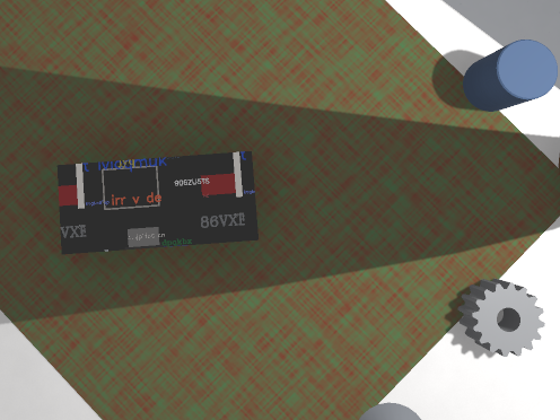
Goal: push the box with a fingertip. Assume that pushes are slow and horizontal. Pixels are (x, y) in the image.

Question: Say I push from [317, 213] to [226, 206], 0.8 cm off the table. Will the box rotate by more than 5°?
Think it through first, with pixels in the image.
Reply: In the image, it goes mostly left.
The center of mass is at [159, 202].
The push's line passes through the center of mass.
Pushing left, through the center of mass, slides it with almost no turn.
Answer: No
